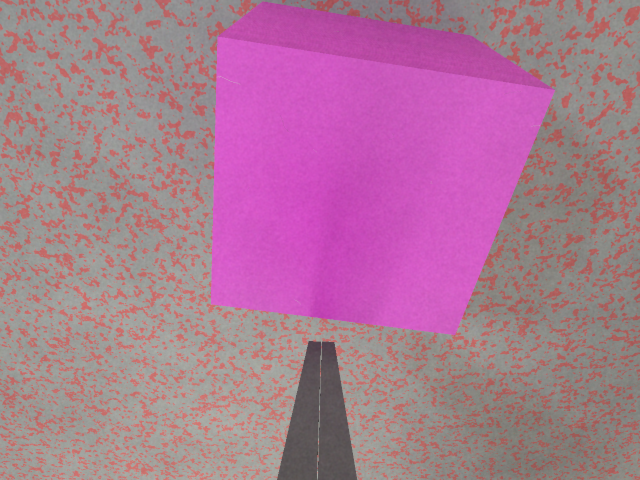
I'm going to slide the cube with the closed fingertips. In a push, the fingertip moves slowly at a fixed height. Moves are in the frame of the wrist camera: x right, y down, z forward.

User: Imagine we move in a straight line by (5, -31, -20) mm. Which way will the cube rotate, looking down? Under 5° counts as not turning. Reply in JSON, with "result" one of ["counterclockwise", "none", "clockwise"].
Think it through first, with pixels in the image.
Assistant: The push goes from (320, 358) to (340, 262).
In the image, it goes mostly up.
The center of mass is at (352, 157). Projected to the push's height, it's at (355, 185).
The push's line passes through the center of mass.
Pushing up, through the center of mass, slides it with almost no turn.
Answer: {"result": "none"}
